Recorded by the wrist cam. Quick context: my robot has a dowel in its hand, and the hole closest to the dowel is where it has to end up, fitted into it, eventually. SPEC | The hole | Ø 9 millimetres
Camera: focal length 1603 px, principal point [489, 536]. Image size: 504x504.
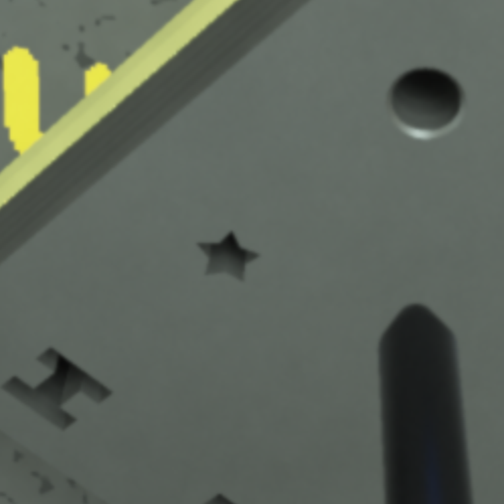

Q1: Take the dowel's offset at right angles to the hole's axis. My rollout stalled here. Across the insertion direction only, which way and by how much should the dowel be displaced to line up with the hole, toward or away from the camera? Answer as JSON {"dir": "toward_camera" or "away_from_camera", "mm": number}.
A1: {"dir": "away_from_camera", "mm": 3}

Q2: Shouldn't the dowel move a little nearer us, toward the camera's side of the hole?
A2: No

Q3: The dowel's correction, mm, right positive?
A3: 1 mm

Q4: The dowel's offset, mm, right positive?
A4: -1 mm

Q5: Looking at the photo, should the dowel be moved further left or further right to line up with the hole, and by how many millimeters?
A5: Further right, 1 mm

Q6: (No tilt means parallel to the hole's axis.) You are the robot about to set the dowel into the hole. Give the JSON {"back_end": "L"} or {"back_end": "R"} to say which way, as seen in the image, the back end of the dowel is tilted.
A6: {"back_end": "R"}

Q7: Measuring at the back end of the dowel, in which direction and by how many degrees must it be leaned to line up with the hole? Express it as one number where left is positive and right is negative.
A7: +3°

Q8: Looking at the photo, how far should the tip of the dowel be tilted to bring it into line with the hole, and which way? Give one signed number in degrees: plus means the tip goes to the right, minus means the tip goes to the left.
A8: 3°
